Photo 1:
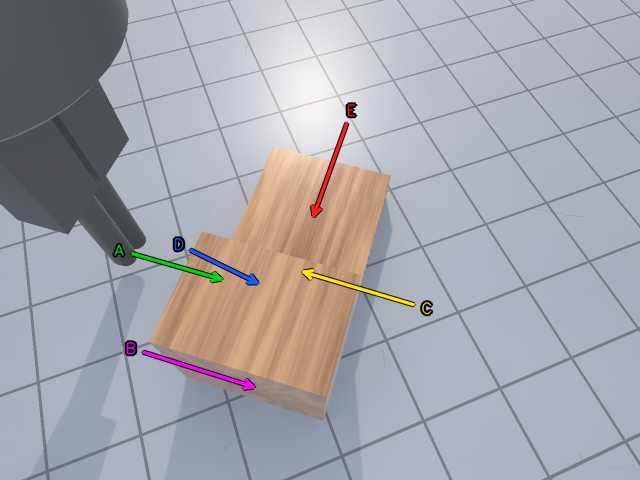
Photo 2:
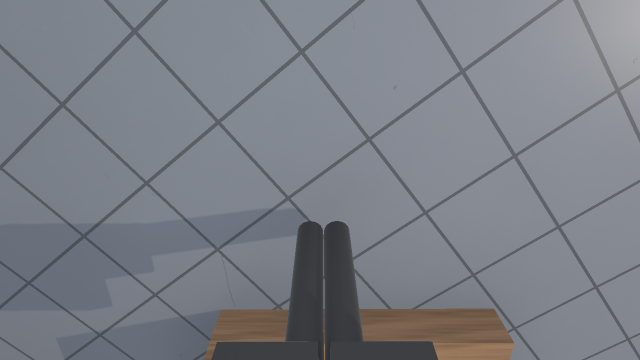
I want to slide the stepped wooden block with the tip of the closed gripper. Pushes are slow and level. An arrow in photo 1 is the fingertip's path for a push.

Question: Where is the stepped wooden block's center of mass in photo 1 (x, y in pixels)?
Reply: (283, 289)
